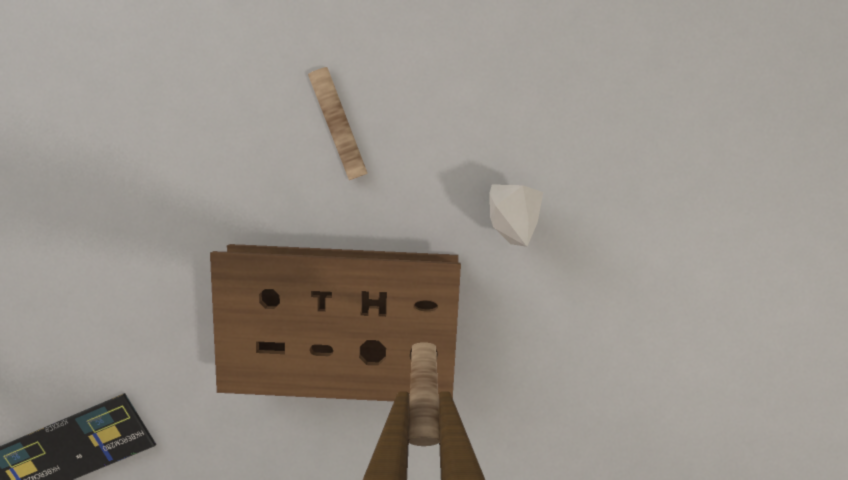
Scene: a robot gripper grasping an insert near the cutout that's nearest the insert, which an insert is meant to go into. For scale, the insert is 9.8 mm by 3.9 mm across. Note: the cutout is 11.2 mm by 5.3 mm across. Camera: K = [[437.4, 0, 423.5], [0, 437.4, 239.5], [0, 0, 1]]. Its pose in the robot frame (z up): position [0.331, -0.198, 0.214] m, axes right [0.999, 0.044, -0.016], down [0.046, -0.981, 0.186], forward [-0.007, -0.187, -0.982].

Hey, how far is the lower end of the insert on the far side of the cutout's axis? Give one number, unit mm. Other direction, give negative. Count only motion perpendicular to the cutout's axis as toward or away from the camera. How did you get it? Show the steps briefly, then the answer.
Leading end at (424, 346), cutout at (426, 306)
Gap along the axis ≈ 25.9 mm
Pushed straight in, it lands at (424, 322)
Its miss has a component of 16.3 px further from the camera
Scale that way ≈ 2.04 px/mm
Offset = 16.3 / 2.04 = 8.0 mm
=> 8.0
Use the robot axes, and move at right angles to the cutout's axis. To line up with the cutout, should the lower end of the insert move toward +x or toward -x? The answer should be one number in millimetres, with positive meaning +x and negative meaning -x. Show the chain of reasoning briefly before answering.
Move to the right ≈ 0.3 mm, along [1.00, 0.01, 0.00]
Move further from the camera ≈ -8.0 mm, along [0.01, -1.00, 0.00]
x: 0.3 × 1.0 + -8.0 × 0.01 = 0.2 mm
=> 0.2
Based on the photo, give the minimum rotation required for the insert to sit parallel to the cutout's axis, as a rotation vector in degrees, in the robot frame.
[-8, -1, 0]
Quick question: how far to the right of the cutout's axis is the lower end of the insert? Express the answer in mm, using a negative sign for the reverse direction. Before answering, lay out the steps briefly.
Leading end at (424, 346), cutout at (426, 306)
Gap along the axis ≈ 25.9 mm
Pushed straight in, it lands at (424, 322)
Its miss has a component of 0.6 px to the left
Scale that way ≈ 2.15 px/mm
Offset = 0.6 / 2.15 = 0.3 mm
=> -0.3
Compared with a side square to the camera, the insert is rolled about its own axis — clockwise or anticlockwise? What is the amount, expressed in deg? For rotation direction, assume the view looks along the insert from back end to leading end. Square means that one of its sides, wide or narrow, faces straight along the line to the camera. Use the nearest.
0°
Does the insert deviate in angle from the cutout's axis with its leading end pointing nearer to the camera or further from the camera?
nearer
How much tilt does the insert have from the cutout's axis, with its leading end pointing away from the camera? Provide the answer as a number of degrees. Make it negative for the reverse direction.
-8
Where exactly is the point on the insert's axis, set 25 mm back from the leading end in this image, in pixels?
(424, 384)
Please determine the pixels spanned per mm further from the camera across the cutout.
2.1
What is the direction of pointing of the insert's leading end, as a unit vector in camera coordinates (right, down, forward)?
[0.00, -0.32, 0.95]
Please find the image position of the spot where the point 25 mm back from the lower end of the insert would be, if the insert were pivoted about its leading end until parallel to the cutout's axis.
(422, 376)
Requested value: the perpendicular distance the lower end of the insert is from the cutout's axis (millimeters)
8.0 mm
